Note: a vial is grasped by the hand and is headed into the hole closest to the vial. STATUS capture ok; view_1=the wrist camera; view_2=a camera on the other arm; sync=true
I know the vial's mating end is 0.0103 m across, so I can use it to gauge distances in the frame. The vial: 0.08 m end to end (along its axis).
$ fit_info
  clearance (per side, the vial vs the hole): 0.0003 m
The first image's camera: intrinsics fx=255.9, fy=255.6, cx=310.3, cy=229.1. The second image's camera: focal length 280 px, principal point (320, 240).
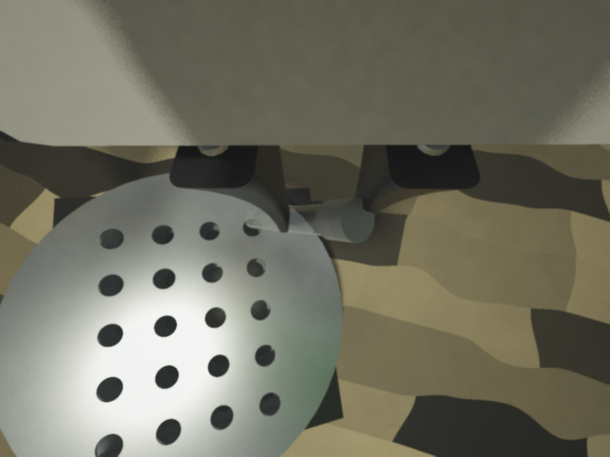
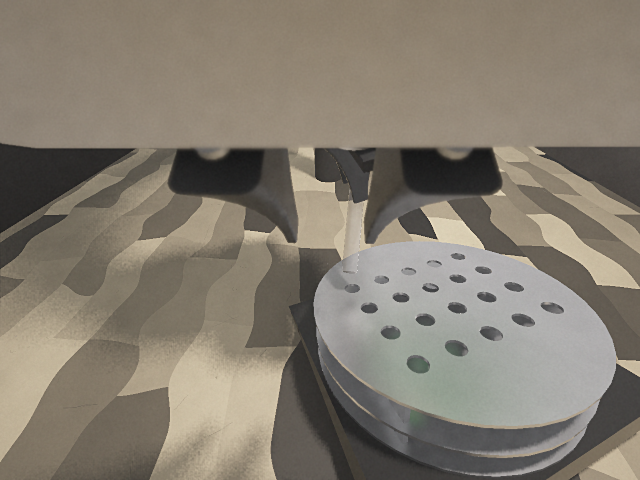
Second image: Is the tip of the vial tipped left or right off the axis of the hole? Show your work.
Tip at (349, 272)
30 mm back along its center line: (353, 227)
If it were straight, that would be at (347, 231)
The difference has a component of 6.2 px right
At about 1.55 px/mm, that's 6.2 / 1.55 = 4.0 mm
Its tail end leans asin(4.0 / 30) = 8° that way, so its tip points left
=> left
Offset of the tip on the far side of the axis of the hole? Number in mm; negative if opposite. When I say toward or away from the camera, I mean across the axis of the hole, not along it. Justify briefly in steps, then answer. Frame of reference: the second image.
The second image: tip at (349, 272), hole at (352, 288)
The first image: tip at (253, 218), hole at (252, 227)
Let g be the gap along the axis, d the offset away from the second image's camera, and s the offset to the right in the second image
s ≈ -1.6 mm
In the second image it looks 10.9 mm out along the axis: 0.82 g + 0.58 d = 10.9
In the first image it looks -0.2 mm across the axis (right is positive): 0.98 d - 0.2 s = -0.2
Solving: g = 13.7 mm, d = -0.5 mm
=> -0.5
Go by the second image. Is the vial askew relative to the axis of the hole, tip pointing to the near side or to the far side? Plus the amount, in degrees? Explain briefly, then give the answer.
If it were straight, the vial would be seen about 58° from end-on
It's seen about 81° from end-on
Its tail end leans 81 - 58 = 23° to the far side, so its tip points to the near side
=> near side, 23°
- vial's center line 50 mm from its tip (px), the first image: (301, 219)
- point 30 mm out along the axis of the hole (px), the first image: (254, 212)
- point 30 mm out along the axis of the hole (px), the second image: (350, 250)
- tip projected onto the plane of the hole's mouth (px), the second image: (350, 288)
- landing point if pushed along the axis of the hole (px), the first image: (252, 224)
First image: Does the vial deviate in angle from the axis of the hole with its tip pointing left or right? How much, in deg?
left, 19°
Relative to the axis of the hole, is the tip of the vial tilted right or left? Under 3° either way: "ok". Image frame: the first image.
left
